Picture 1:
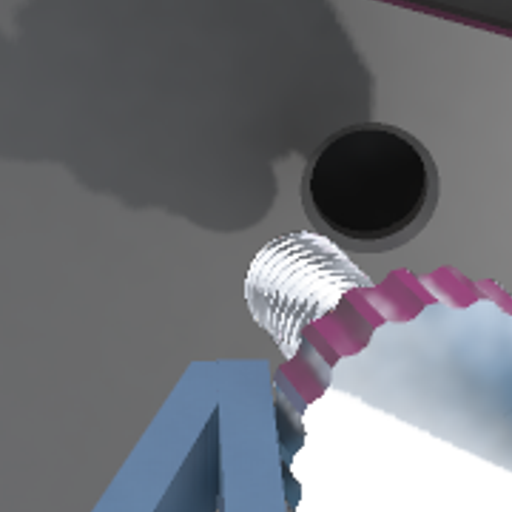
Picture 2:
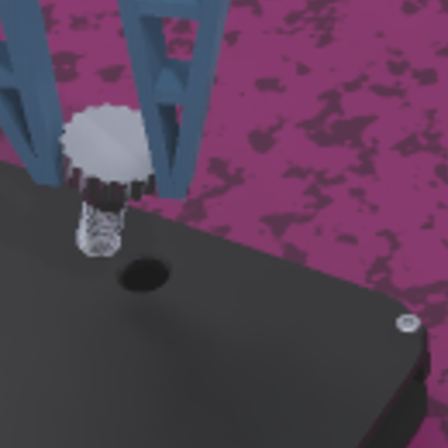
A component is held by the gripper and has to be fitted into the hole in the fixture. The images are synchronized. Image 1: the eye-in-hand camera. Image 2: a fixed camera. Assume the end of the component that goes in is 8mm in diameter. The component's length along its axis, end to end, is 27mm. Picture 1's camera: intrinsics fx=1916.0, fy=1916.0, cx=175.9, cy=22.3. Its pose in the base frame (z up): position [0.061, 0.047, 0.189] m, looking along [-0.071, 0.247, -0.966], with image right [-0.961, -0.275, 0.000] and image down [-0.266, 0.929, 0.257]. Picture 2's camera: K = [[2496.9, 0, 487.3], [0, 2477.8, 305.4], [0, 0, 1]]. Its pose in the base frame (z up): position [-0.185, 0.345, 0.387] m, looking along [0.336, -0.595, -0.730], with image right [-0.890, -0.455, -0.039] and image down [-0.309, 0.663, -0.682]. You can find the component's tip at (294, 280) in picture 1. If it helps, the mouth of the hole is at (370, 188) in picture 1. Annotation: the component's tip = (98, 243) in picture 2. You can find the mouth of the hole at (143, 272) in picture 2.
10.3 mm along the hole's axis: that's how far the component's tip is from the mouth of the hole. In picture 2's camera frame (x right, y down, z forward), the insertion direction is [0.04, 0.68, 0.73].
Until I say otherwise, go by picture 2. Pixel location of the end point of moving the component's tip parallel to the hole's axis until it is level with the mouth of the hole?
(106, 281)
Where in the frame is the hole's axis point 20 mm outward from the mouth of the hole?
(128, 197)
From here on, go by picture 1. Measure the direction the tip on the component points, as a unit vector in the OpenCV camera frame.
[-0.27, -0.24, 0.93]
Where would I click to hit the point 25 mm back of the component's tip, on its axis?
(431, 434)
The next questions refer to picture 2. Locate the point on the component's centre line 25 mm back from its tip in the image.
(113, 152)
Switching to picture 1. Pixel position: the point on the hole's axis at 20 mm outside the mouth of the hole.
(399, 290)
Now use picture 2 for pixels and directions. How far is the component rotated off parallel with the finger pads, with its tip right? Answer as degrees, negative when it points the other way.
-16
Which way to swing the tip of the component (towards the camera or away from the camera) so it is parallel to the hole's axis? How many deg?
towards, 7 degrees
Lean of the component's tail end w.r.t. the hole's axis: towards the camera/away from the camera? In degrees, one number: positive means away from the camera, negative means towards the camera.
-7
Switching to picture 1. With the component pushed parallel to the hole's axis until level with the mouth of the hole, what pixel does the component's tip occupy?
(286, 229)
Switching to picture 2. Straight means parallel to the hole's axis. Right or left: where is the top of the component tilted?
right
